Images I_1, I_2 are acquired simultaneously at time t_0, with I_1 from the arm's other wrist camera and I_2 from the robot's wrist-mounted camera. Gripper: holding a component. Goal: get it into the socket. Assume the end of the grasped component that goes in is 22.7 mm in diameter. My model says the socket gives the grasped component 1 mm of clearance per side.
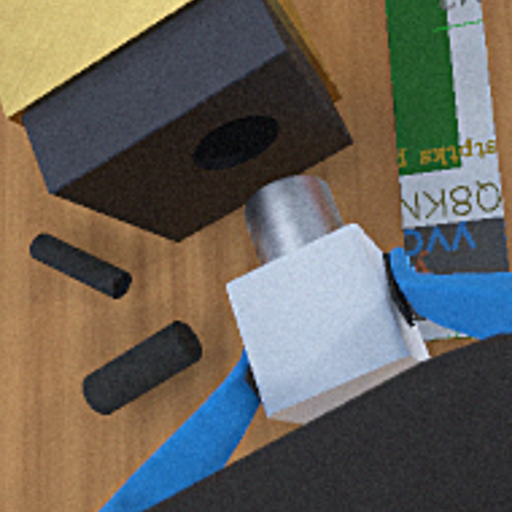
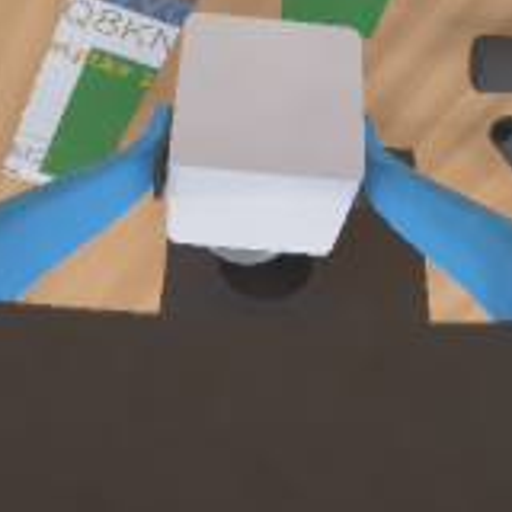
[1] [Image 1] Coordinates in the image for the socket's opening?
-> (236, 143)
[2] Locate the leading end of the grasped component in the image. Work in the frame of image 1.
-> (285, 200)
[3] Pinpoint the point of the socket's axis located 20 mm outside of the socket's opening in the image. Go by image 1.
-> (265, 207)
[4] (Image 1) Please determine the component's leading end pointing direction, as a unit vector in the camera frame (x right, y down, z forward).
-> [-0.33, -0.87, 0.37]
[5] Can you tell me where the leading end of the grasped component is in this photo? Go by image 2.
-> (244, 220)
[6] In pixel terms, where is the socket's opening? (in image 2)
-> (266, 257)
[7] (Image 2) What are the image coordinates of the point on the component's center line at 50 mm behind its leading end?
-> (269, 99)
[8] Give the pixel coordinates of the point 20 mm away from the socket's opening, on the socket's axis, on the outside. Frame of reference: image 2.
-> (271, 215)
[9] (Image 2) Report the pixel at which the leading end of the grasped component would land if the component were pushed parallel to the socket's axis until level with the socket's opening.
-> (240, 268)
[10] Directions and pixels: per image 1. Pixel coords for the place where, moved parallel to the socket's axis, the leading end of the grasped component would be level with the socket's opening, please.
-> (251, 127)
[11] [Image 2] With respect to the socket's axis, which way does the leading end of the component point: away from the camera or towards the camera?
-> away
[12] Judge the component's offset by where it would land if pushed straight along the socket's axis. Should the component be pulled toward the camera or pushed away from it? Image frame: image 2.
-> pushed
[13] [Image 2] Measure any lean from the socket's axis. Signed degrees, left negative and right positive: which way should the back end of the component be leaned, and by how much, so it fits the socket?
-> -3°
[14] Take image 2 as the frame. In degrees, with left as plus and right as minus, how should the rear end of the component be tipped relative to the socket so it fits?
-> +3°
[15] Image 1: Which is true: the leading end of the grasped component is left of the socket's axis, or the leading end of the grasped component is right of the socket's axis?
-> right
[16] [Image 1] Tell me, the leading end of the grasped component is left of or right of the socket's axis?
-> right
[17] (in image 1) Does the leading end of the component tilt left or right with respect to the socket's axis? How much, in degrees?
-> right, 4°
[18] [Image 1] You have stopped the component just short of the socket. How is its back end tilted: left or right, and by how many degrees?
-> Left, 4°
